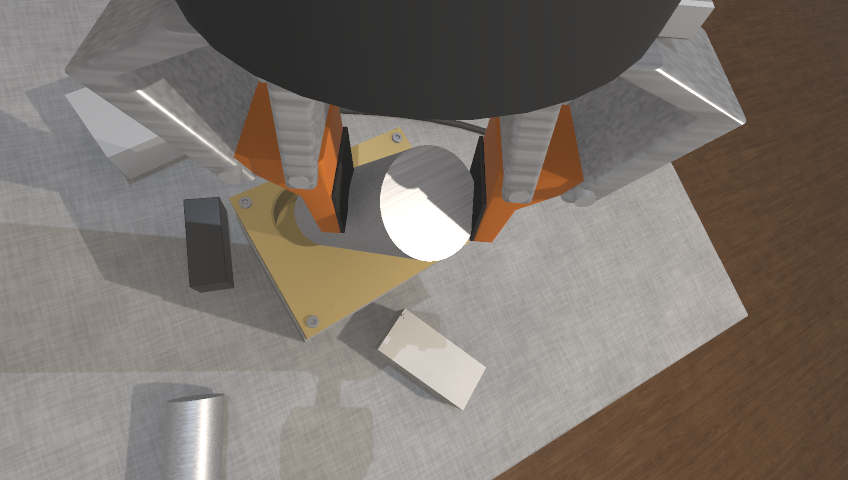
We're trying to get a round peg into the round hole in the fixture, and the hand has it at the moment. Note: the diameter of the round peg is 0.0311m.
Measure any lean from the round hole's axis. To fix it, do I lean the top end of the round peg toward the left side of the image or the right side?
Left side
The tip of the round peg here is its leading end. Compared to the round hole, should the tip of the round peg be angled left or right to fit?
Right.
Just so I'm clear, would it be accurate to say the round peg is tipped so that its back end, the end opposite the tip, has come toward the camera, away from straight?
Yes
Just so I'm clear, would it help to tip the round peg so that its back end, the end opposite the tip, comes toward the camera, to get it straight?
No
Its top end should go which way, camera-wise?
Away from the camera.
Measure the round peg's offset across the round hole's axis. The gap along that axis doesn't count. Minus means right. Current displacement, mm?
-9 mm
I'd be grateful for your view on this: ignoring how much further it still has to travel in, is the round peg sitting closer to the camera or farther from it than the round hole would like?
closer
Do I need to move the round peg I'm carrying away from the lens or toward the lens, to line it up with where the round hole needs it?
I need to move it away from the lens.
